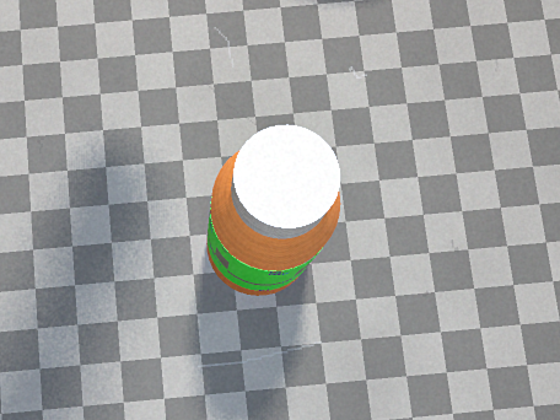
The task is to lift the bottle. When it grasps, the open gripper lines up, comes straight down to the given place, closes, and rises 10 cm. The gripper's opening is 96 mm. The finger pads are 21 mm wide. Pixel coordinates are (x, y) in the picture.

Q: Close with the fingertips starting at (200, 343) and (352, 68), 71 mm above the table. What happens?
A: It's held firmly, and lifts cleanly.
